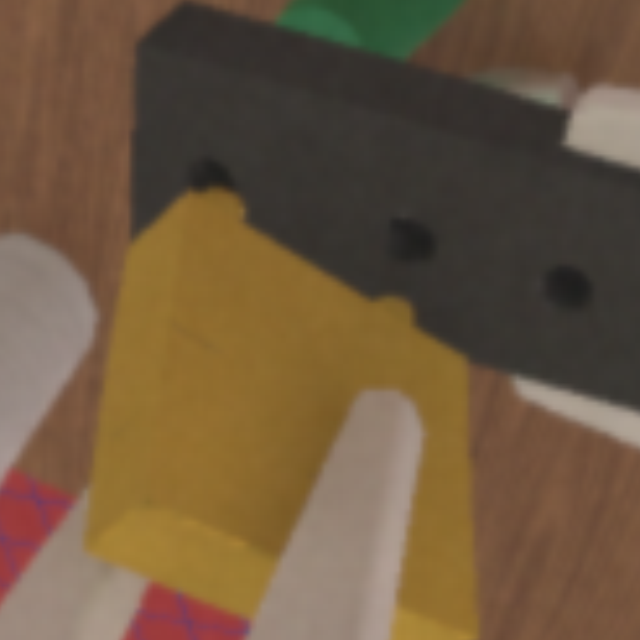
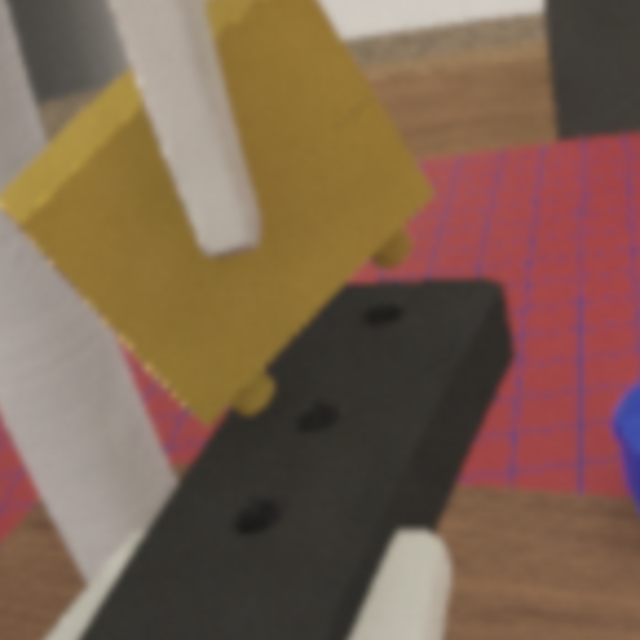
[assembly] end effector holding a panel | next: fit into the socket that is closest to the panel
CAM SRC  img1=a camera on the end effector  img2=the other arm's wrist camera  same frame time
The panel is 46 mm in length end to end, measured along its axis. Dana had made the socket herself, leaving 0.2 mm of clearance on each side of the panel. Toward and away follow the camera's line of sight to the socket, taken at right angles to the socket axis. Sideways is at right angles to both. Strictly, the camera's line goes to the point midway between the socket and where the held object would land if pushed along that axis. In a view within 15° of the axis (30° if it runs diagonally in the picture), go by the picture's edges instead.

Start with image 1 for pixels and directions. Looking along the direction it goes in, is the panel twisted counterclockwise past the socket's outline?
No.
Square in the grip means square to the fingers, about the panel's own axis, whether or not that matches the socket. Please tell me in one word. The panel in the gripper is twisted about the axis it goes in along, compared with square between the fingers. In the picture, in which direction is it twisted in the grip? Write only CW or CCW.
CCW
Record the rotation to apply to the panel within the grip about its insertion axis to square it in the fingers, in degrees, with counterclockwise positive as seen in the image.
-29°
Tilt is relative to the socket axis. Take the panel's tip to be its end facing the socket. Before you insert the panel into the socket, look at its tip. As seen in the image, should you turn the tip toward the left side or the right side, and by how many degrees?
The right side, 22 degrees
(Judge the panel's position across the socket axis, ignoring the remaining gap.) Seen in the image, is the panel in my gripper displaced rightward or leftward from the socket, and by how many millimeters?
Rightward, 3.4 mm
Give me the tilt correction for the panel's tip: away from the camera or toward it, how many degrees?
Away from the camera, 3°
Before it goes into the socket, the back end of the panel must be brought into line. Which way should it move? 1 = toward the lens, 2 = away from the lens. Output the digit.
1
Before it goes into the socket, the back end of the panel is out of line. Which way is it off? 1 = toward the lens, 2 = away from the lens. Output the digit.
2
